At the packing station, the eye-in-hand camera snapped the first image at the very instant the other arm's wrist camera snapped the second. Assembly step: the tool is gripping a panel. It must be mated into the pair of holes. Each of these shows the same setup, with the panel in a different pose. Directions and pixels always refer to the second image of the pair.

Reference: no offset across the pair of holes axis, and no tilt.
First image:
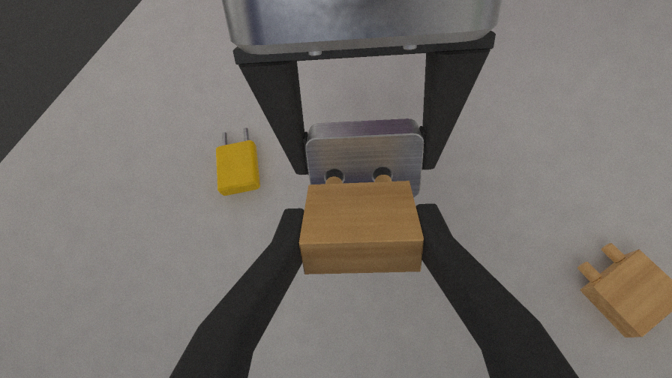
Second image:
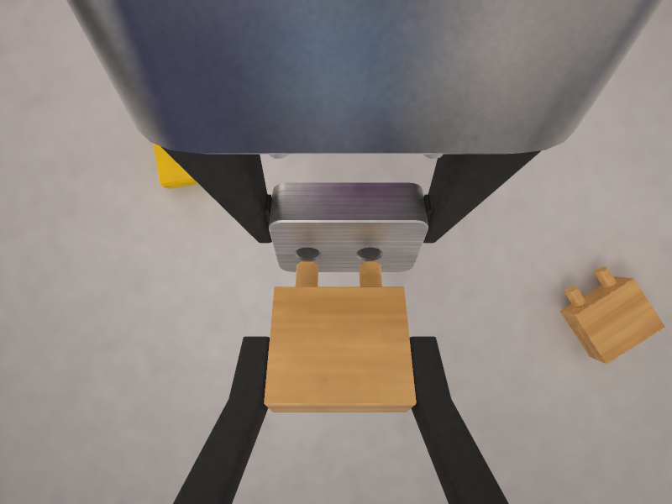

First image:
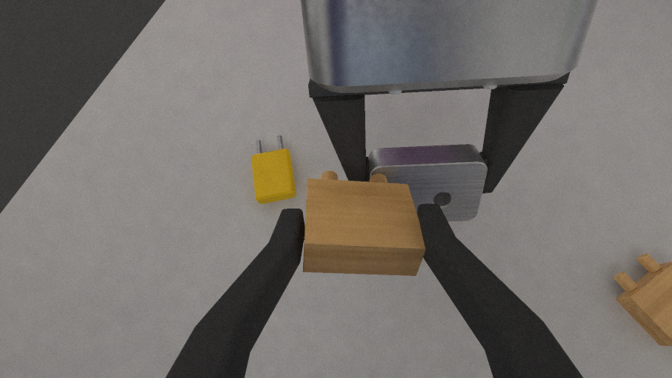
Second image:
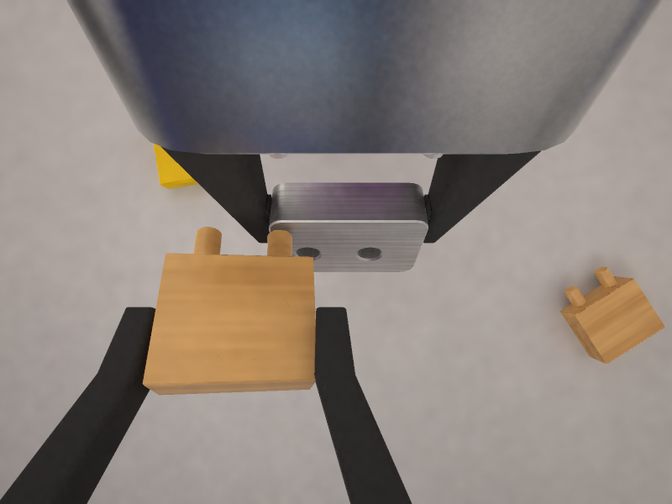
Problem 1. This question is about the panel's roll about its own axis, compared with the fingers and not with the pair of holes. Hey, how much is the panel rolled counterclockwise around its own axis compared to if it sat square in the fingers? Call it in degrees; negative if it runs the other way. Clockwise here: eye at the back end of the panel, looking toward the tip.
-9.7
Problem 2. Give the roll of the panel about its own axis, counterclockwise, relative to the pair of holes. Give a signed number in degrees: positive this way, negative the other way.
-9.6
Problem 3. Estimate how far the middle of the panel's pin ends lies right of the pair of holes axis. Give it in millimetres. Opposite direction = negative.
-32.6

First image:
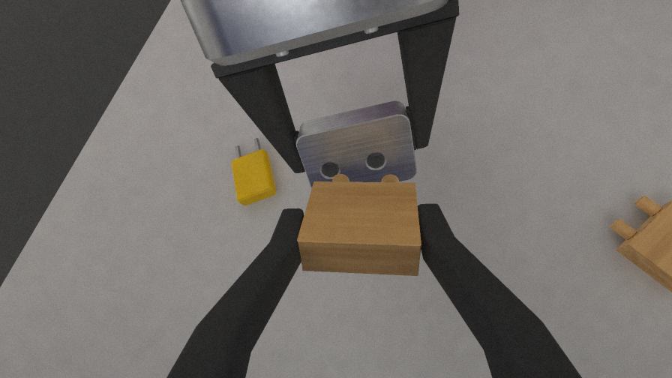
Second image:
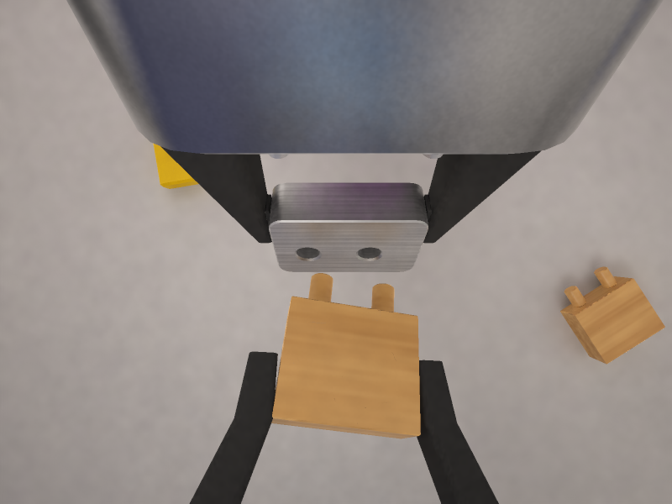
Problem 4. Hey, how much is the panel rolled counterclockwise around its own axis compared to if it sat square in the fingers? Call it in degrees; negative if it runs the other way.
0.1
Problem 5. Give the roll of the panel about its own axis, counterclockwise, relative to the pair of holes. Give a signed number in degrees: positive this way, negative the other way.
-10.4
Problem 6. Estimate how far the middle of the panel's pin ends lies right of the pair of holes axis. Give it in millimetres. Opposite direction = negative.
5.1

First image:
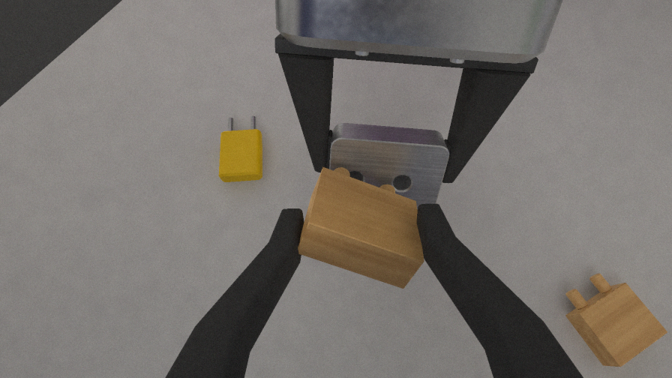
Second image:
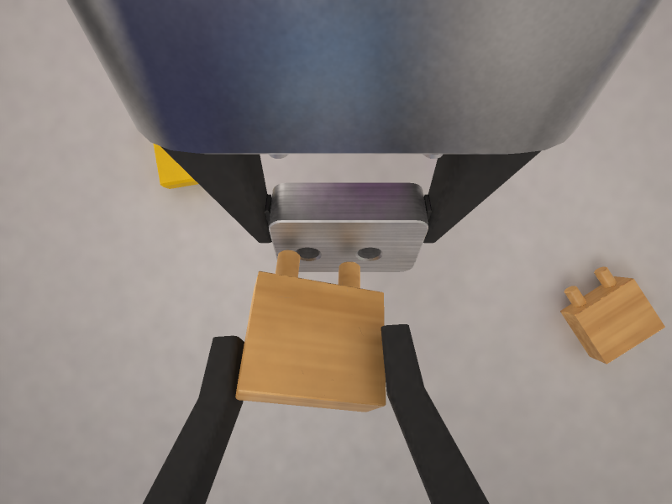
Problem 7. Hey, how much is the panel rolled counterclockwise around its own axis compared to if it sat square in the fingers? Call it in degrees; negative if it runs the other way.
-23.9
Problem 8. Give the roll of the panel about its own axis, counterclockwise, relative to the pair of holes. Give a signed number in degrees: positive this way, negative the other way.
-16.4
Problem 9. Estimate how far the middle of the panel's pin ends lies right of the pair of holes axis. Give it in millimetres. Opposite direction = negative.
-6.7

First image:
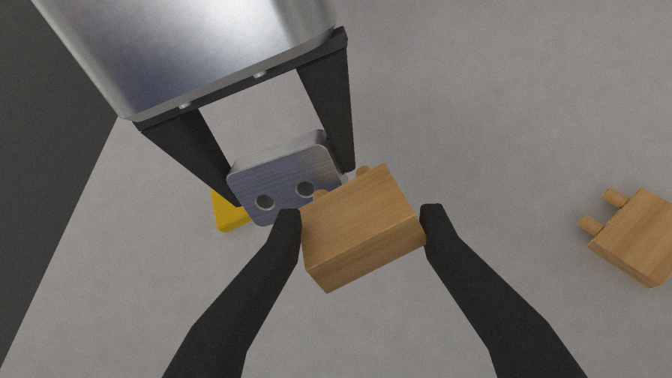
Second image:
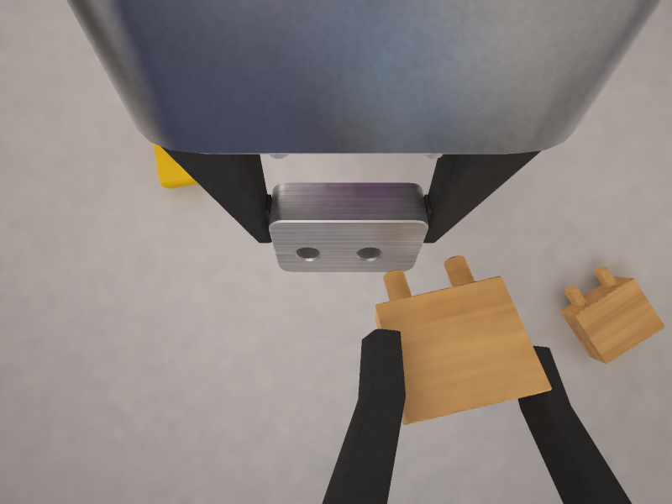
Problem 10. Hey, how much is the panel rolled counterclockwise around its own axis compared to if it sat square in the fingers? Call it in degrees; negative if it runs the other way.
23.5
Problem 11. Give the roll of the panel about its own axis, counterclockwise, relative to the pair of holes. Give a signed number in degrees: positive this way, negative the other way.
5.6
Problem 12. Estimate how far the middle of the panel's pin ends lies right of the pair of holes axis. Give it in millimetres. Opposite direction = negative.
30.1

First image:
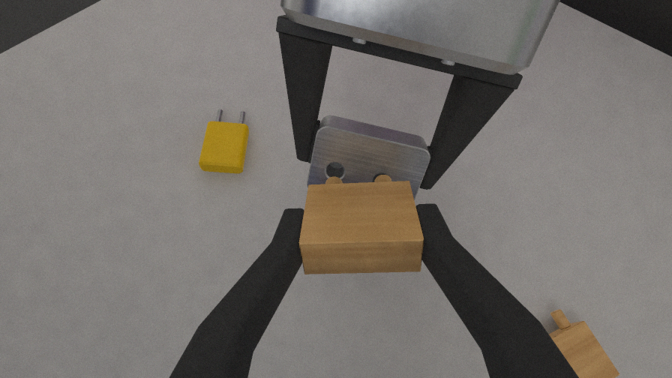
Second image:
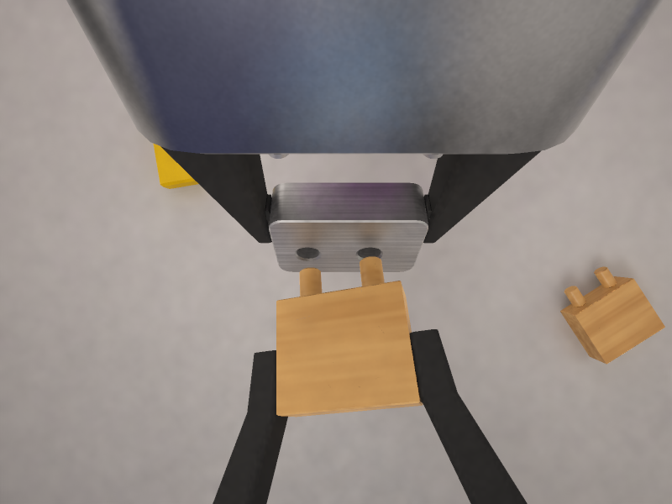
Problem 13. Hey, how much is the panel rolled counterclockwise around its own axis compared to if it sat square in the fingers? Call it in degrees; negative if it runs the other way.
0.0
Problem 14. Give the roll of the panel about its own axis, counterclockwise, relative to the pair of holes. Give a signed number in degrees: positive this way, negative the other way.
15.7
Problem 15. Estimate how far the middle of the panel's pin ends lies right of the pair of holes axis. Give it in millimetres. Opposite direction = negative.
0.3
